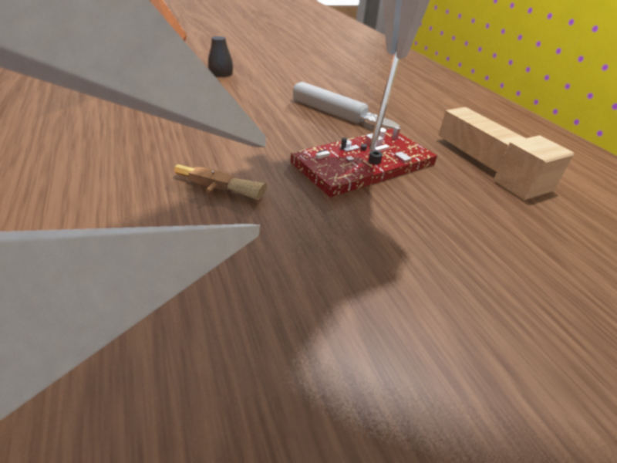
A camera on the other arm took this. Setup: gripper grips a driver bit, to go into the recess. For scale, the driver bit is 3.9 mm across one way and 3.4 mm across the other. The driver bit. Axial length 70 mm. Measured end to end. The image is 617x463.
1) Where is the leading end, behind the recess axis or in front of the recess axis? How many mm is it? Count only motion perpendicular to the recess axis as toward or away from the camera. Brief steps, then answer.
Leading end at (371, 150), recess at (376, 153)
Gap along the axis ≈ 2.9 mm
Pushed straight in, it lands at (371, 154)
Its miss has a component of 1.7 px toward the viewer
Scale that way ≈ 0.75 px/mm
Offset = 1.7 / 0.75 = 2.3 mm
Final answer: in front, 2.3 mm
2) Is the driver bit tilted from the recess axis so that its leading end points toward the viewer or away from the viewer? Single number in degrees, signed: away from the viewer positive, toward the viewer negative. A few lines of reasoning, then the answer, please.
If it were straight, the driver bit would be seen about 64° from end-on
It's seen about 74° from end-on
Its top leans 74 - 64 = 10° away from the viewer, so its leading end points toward the viewer
Final answer: -10
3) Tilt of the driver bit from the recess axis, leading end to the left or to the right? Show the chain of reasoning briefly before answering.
Leading end at (371, 150)
50 mm back along its center line: (395, 63)
If it were straight, that would be at (387, 65)
The difference has a component of 6.9 px to the right
At about 1.86 px/mm, that's 6.9 / 1.86 = 3.7 mm
Its top leans asin(3.7 / 50) = 4° that way, so its leading end points to the left
Final answer: left
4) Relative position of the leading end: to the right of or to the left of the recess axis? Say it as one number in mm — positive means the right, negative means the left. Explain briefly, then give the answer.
Leading end at (371, 150), recess at (376, 153)
Gap along the axis ≈ 2.9 mm
Pushed straight in, it lands at (371, 154)
Its miss has a component of 4.8 px to the left
Scale that way ≈ 1.63 px/mm
Offset = 4.8 / 1.63 = 2.9 mm
Final answer: -2.9
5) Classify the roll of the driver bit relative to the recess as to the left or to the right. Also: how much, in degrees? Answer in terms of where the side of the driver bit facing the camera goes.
Hard to tell from this view: somewhere between 65 deg left and 7 deg right. I'd look again from closer, or from another side.
